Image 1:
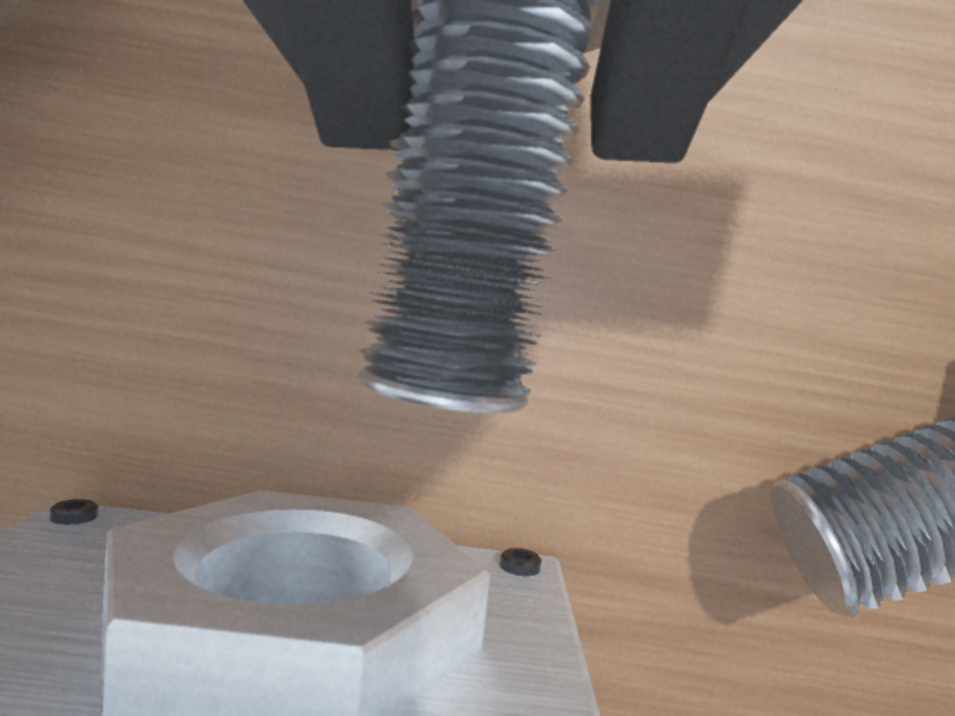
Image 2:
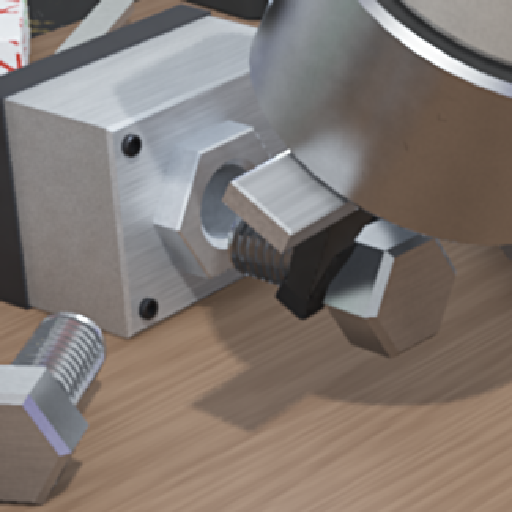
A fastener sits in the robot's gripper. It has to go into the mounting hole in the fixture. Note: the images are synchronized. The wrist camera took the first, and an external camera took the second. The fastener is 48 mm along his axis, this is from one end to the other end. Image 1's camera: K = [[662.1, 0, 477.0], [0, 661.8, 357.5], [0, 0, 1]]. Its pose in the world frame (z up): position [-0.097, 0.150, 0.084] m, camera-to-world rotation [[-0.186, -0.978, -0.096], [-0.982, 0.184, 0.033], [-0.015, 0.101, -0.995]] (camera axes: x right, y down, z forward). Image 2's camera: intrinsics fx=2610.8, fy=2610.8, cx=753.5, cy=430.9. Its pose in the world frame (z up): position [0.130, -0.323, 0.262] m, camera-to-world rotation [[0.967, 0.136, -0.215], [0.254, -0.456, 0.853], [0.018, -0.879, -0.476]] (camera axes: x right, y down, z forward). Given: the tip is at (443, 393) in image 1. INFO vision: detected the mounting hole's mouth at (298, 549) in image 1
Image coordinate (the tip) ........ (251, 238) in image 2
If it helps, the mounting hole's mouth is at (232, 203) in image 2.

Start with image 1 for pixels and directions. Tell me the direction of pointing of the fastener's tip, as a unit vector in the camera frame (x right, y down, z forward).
[-0.16, 0.98, 0.10]

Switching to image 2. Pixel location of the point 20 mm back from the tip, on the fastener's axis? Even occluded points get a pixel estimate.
(318, 261)

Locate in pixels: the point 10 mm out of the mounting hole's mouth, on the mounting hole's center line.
(266, 213)

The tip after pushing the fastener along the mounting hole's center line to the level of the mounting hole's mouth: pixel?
(196, 222)

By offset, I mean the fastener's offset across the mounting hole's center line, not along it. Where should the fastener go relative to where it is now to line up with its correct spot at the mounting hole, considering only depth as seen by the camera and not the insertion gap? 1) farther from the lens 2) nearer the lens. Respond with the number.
1

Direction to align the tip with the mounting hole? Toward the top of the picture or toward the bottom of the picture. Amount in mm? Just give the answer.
6.3 mm up

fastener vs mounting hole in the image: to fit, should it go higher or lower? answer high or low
high

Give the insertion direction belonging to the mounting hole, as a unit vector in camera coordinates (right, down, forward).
[-0.85, -0.26, 0.46]

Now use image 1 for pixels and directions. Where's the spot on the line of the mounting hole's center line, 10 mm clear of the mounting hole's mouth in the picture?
(307, 443)

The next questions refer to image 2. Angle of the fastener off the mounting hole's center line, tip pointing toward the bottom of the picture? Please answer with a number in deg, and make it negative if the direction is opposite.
-2

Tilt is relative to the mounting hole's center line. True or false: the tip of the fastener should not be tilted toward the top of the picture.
True

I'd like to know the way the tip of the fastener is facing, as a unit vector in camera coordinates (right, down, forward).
[-0.82, -0.28, 0.50]

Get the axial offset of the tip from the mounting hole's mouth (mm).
15.9

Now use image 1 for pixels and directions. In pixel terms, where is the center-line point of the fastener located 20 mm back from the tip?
(479, 169)

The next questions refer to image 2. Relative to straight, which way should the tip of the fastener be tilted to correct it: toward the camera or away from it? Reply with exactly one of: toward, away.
toward

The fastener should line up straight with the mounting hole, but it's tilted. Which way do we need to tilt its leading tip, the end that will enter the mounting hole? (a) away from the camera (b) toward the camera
b

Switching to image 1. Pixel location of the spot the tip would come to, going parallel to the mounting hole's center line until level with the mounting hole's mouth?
(425, 562)

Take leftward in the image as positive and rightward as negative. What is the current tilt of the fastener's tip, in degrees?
3°
